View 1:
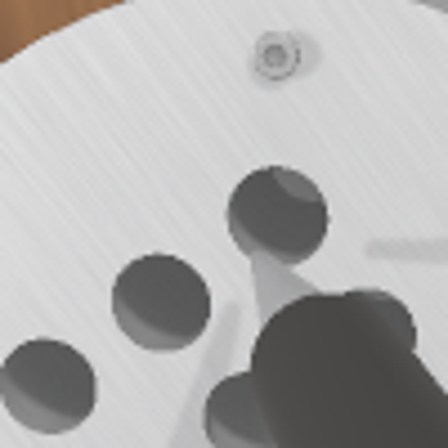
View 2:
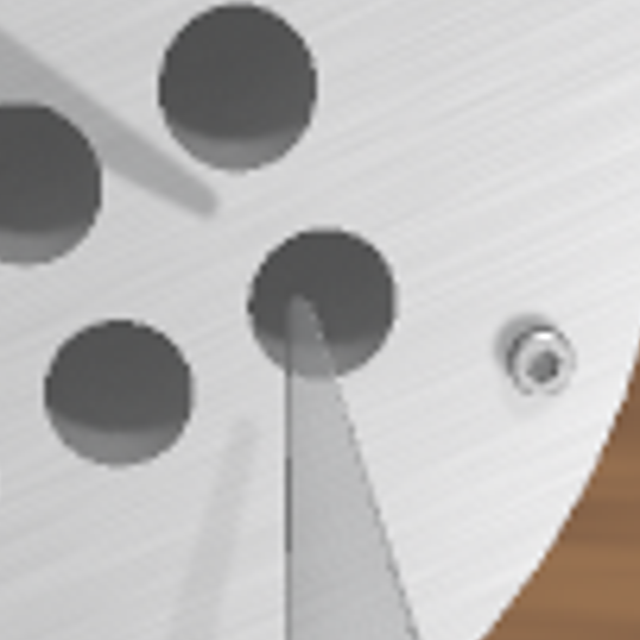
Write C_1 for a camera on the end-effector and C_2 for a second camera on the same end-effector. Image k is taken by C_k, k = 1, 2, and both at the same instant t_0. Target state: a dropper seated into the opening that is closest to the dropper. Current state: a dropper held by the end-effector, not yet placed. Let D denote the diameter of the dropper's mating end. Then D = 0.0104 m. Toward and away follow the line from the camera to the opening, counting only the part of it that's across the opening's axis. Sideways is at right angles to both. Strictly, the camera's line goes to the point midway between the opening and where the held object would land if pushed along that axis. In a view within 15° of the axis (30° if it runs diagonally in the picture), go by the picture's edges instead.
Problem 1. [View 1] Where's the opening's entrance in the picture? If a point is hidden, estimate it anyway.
[277, 217]
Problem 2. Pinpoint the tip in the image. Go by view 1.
[259, 258]
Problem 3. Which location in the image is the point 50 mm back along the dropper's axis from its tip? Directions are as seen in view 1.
[334, 380]
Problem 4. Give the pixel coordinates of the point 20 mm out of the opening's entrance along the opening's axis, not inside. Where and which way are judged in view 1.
[257, 251]
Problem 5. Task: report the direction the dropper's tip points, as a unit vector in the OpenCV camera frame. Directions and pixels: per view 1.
[-0.24, -0.36, 0.90]
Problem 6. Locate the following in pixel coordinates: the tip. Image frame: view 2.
[299, 311]
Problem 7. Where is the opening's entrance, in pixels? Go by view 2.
[323, 305]
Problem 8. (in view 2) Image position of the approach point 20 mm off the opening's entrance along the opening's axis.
[373, 413]
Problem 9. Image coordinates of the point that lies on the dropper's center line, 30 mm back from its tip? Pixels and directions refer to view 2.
[341, 579]
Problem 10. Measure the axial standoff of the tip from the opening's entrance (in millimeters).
6.6 mm
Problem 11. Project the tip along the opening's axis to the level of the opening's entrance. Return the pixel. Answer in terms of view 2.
[284, 277]
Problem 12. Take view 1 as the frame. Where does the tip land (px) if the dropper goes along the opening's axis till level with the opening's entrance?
[266, 247]
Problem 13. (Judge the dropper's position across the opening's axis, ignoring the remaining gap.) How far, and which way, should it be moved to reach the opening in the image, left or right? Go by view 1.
1.4 mm right
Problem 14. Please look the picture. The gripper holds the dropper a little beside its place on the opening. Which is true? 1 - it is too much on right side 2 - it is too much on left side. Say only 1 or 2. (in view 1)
2
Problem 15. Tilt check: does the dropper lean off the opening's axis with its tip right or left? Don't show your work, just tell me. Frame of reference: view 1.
Left
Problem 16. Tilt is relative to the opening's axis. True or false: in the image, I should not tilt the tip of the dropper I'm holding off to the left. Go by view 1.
True
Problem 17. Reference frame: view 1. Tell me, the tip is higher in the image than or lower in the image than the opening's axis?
Lower
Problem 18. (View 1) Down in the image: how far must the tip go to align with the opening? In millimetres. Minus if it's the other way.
-3.3
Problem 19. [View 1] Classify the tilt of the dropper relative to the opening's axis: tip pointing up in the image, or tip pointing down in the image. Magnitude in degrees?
Up, 1°
